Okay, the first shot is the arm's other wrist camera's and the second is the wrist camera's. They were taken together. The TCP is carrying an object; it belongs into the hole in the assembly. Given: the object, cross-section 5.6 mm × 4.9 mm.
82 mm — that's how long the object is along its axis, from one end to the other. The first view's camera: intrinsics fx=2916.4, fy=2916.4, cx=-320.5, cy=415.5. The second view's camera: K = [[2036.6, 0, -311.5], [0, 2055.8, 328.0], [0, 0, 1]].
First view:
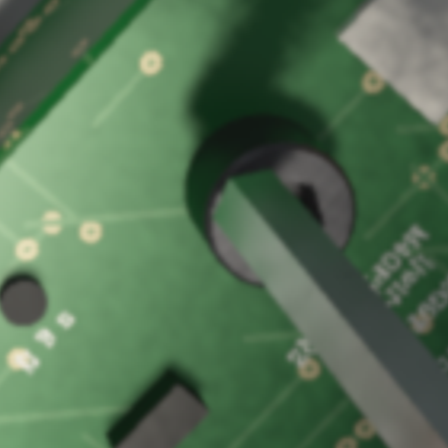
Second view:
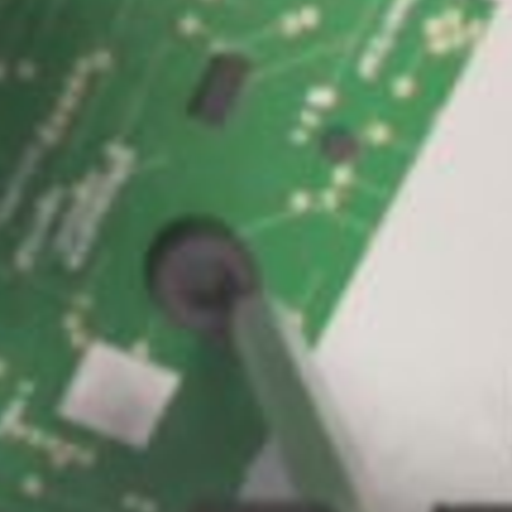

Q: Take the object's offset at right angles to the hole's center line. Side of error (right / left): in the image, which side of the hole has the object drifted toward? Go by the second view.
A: Right

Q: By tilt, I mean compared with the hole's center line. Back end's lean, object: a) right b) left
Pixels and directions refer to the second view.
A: b

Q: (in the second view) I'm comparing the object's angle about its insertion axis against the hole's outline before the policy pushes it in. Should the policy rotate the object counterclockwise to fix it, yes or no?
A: No.

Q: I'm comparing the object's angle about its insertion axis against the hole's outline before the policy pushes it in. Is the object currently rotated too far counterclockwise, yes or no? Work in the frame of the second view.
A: Yes.

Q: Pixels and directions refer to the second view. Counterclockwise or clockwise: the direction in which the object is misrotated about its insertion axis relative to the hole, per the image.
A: counterclockwise

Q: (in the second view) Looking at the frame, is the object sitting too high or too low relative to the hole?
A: Too low

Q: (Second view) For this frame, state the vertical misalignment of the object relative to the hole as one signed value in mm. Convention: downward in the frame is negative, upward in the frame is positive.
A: -1.4 mm

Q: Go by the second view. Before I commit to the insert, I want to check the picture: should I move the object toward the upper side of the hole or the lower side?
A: Move it toward the upper side in the picture.
